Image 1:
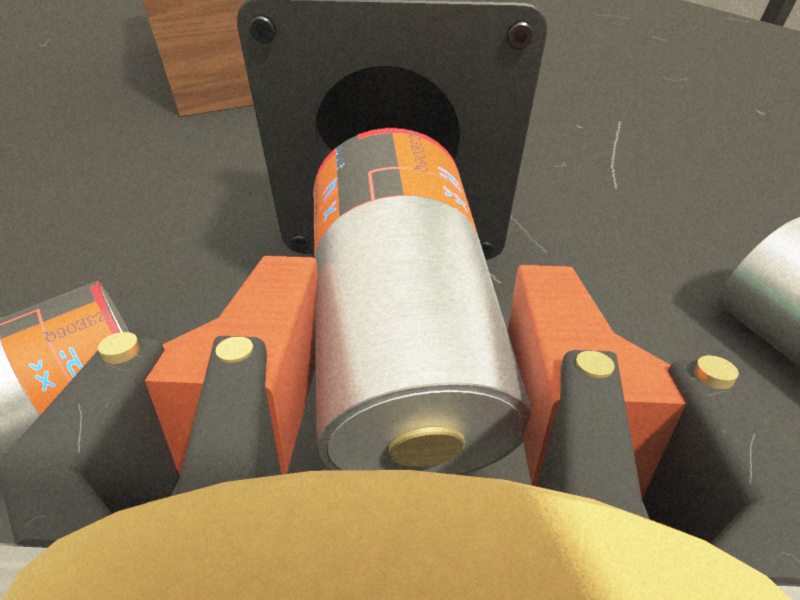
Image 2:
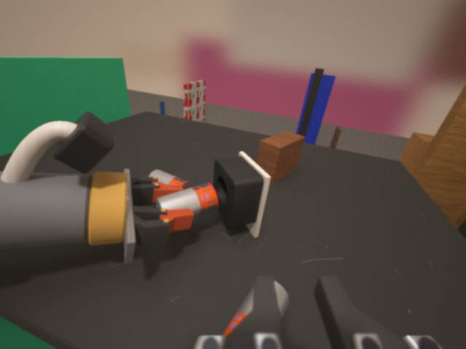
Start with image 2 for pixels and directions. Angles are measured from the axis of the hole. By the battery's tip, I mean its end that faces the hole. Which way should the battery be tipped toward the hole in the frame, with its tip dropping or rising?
dropping
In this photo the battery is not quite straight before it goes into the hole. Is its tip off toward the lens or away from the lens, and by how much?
Away from the lens, 6°
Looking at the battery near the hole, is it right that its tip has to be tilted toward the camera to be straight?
Yes
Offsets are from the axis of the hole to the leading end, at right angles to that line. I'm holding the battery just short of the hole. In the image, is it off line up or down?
down
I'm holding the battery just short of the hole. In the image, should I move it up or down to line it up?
up
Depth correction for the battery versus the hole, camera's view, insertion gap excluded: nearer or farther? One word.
nearer
